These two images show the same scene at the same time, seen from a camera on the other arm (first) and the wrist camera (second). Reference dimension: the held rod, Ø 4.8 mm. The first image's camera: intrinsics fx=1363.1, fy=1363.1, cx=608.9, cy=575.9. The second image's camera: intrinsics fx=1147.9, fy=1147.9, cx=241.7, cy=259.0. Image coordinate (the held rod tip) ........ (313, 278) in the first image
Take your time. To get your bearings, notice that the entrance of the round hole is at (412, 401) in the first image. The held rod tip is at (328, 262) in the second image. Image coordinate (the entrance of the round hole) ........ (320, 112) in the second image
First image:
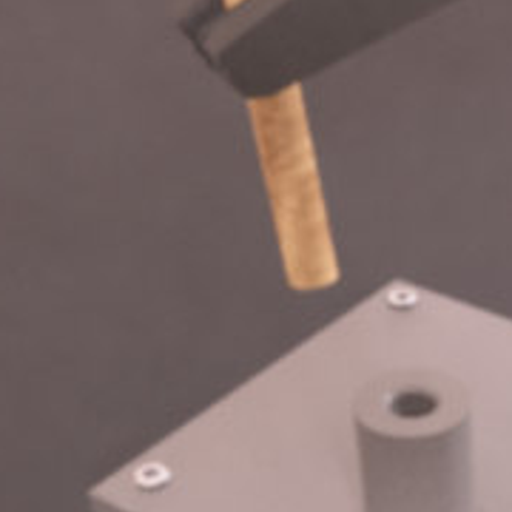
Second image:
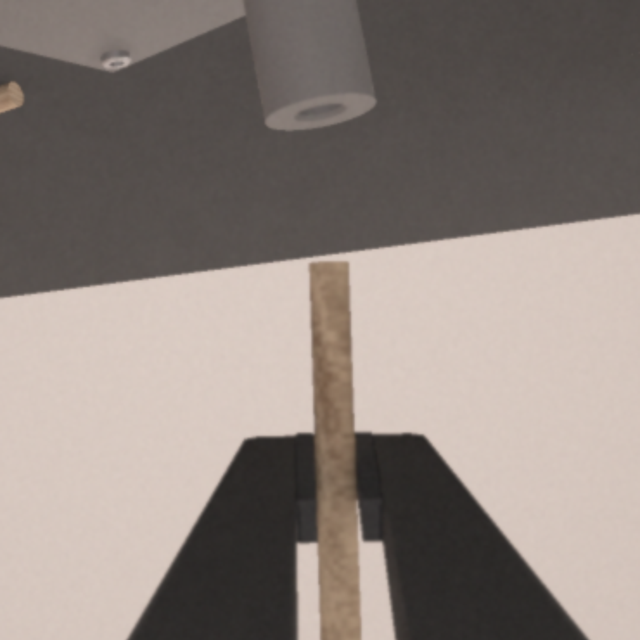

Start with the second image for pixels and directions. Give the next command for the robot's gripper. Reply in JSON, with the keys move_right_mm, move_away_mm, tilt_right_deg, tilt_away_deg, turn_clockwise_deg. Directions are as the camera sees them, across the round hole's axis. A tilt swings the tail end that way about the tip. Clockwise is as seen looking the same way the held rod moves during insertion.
{"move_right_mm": 2.3, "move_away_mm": -8.4, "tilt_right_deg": 9, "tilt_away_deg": -2, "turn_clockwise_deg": 0}

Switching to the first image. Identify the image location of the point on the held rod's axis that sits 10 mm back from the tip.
(292, 179)

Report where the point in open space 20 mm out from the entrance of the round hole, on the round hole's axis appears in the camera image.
(399, 233)

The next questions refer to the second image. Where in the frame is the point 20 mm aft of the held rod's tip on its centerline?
(334, 432)

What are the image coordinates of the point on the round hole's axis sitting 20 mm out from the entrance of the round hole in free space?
(353, 284)

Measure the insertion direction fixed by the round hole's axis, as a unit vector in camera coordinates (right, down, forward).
[-0.17, -0.97, 0.15]

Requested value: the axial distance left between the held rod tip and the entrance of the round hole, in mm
15.9

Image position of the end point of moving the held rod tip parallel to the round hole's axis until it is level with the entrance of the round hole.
(304, 134)

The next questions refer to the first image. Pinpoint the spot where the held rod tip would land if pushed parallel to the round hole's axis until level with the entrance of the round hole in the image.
(330, 411)

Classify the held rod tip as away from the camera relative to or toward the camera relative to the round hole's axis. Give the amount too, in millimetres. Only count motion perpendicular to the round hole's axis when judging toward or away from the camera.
0.6 mm toward

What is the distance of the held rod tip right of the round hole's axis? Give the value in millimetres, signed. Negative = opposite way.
-8.7
